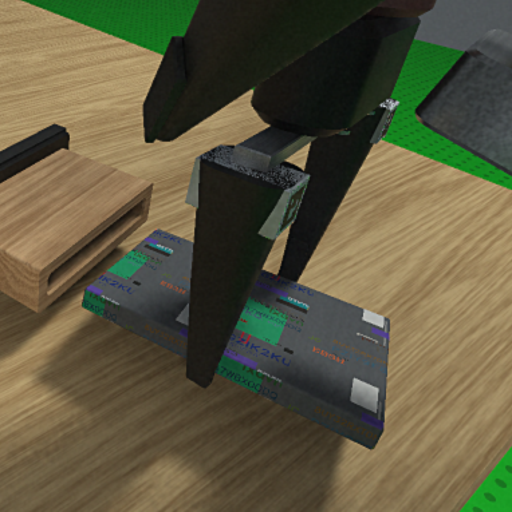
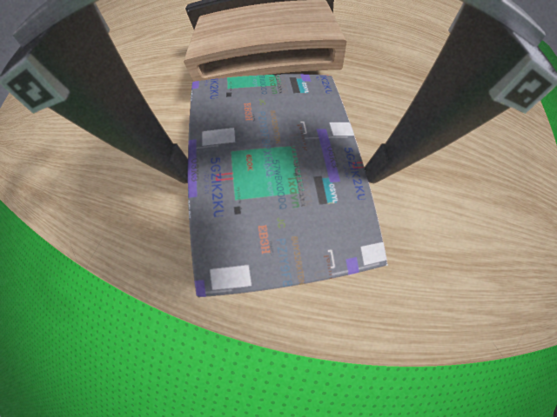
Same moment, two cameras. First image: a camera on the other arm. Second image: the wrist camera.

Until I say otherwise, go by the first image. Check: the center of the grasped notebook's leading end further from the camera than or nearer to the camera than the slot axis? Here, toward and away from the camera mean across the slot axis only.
further

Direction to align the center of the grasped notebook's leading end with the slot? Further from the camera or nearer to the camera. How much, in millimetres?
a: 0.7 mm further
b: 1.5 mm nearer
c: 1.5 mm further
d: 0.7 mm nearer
b

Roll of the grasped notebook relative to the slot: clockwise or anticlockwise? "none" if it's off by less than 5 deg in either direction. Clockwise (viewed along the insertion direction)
clockwise

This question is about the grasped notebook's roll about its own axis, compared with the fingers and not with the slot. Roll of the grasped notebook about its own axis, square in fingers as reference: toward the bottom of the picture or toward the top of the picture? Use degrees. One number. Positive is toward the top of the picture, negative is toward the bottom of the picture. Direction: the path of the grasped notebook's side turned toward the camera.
6

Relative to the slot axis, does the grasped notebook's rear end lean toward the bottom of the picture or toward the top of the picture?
up

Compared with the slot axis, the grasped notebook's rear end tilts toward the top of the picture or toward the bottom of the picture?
up
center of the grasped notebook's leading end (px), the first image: (123, 262)
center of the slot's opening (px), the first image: (101, 242)
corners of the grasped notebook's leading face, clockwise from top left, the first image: (84, 289), (157, 228), (153, 242), (80, 306)
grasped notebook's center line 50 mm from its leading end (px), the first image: (217, 303)
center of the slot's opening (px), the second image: (265, 60)
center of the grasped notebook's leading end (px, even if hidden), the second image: (263, 80)
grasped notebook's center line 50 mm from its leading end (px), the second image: (274, 145)
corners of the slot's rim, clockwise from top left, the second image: (197, 65), (333, 49), (332, 61), (203, 77)
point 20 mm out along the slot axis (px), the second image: (266, 79)
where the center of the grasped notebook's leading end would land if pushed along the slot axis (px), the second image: (263, 65)
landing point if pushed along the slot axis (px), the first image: (98, 250)
